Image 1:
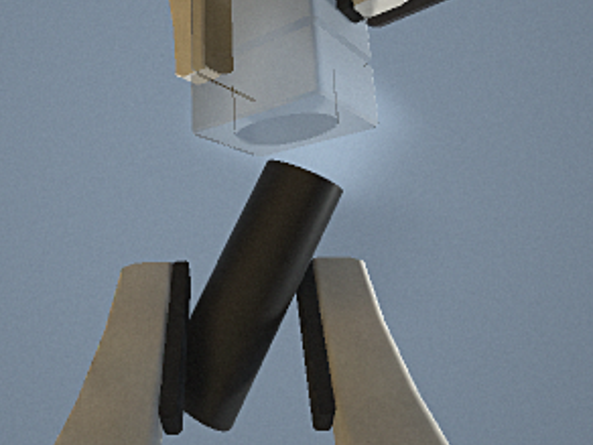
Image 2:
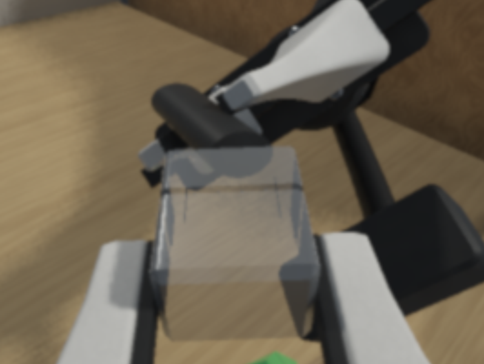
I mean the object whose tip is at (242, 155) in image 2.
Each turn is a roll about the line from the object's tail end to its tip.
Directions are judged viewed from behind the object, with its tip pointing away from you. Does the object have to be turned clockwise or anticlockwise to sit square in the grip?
Anticlockwise
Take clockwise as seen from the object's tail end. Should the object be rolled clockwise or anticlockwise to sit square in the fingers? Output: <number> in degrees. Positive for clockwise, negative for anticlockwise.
-27
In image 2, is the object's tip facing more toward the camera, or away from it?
Toward
